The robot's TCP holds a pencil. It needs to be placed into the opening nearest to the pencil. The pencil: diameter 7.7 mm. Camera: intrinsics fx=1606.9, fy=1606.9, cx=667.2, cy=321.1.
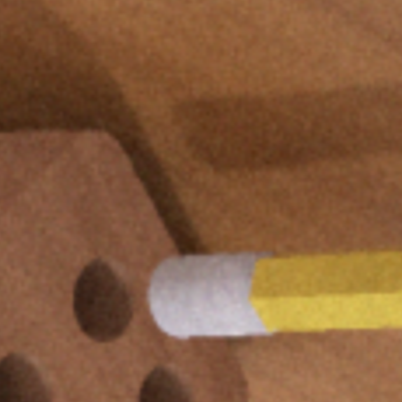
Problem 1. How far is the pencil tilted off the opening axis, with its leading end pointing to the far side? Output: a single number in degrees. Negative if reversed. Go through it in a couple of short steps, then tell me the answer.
If it were straight, the pencil would be seen about 49° from end-on
It's seen about 47° from end-on
Its rear end leans 49 - 47 = 2° to the near side, so its leading end points to the far side
=> 2
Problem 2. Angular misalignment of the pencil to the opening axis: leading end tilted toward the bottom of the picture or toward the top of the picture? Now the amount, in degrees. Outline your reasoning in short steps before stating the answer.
Leading end at (170, 296)
20 mm back along its center line: (338, 289)
If it were straight, that would be at (344, 302)
The difference has a component of 12.8 px toward the top of the picture
At about 11.03 px/mm, that's 12.8 / 11.03 = 1.2 mm
Its rear end leans asin(1.2 / 20) = 3° that way, so its leading end points toward the bottom of the picture
=> 3° down
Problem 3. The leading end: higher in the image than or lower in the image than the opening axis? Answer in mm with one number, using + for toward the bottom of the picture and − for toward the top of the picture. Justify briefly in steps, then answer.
Leading end at (170, 296), opening at (104, 299)
Gap along the axis ≈ 7.6 mm
Pushed straight in, it lands at (109, 295)
Its miss has a component of 4.8 px toward the top of the picture
Scale that way ≈ 10.24 px/mm
Offset = 4.8 / 10.24 = 0.5 mm
=> -0.5
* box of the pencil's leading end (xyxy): [148, 267, 191, 326]
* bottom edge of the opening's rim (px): (103, 342)
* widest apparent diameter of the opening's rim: 86 px
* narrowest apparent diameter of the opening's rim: 62 px
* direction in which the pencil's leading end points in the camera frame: [-0.90, 0.03, 0.44]
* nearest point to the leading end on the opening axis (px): (166, 301)
